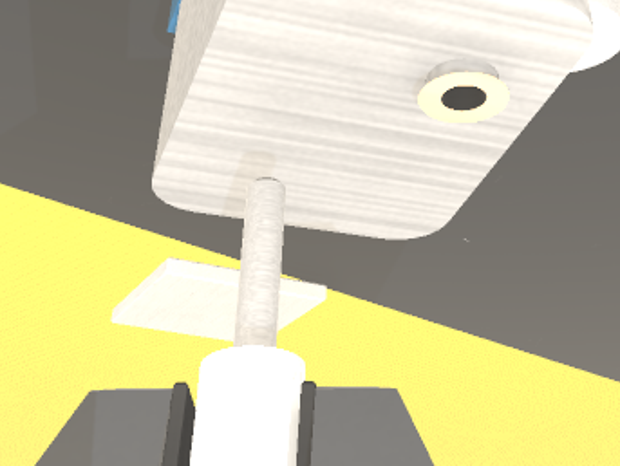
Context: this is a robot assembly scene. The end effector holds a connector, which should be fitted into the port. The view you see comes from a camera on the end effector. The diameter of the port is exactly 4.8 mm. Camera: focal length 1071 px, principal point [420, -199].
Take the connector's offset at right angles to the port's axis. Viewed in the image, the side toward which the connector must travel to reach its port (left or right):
Right
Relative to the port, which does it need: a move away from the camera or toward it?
toward
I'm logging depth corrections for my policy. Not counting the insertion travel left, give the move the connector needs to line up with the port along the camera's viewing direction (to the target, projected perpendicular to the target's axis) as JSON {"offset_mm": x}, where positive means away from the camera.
{"offset_mm": -9}
